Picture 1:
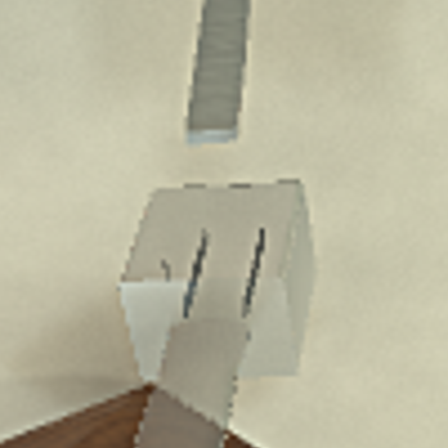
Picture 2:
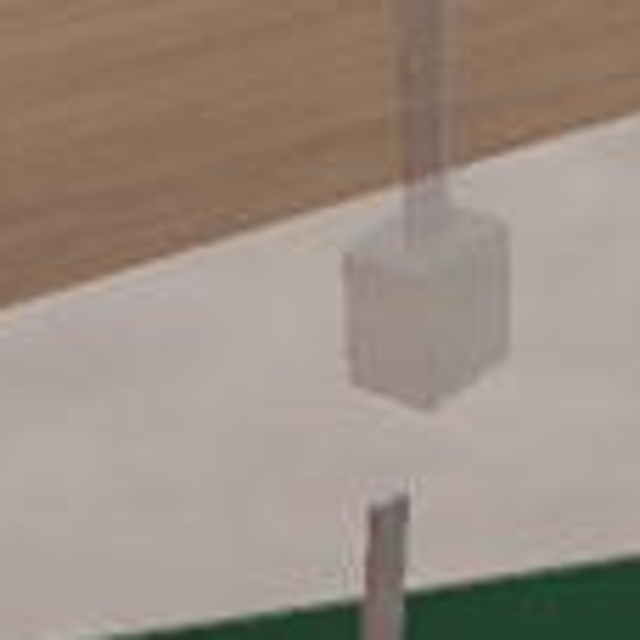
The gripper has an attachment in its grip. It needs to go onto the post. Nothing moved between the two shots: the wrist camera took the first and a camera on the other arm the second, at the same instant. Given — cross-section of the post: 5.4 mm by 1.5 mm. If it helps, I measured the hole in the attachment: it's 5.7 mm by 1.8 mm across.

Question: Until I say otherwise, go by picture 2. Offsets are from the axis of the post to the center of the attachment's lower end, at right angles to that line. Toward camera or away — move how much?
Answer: 1 mm toward the camera.
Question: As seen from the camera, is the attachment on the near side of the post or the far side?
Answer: far
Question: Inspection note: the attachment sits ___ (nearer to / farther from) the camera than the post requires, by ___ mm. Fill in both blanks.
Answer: Farther from, 1 mm
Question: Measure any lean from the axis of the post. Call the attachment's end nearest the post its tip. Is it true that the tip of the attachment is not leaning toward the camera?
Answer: Yes
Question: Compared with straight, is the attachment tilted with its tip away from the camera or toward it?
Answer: It's tilted with its tip away from the camera.
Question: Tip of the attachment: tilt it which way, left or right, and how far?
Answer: 3° to the left
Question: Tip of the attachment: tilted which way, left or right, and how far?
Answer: 3° to the right
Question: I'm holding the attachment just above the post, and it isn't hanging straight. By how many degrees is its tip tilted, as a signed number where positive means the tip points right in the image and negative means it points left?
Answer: 3°
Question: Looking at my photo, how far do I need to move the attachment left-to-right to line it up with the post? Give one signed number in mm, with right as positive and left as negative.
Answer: -4 mm
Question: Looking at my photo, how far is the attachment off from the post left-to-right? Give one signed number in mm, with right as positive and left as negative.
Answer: +4 mm
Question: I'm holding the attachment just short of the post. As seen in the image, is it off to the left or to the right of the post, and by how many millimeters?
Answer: To the right, 4 mm
